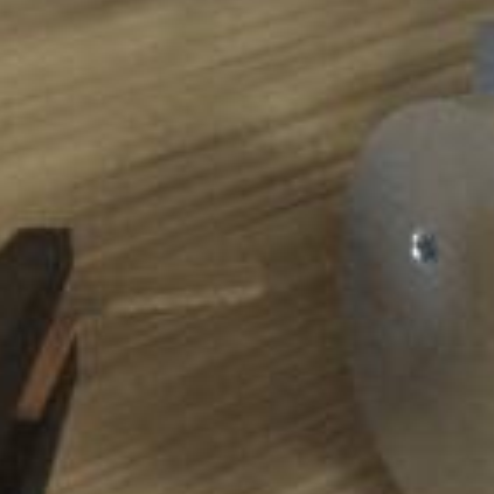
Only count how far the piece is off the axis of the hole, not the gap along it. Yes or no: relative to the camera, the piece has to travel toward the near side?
Yes
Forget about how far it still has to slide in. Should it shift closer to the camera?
Yes
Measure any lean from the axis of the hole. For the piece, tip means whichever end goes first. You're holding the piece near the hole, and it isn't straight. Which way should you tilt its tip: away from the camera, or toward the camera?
toward
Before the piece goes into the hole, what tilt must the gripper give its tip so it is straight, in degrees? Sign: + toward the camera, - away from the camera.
+4°
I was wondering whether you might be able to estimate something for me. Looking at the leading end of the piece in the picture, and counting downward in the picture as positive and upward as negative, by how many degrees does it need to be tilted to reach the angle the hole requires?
-5°
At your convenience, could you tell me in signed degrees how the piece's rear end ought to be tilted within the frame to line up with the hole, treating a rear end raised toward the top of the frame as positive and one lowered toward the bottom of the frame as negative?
-5°
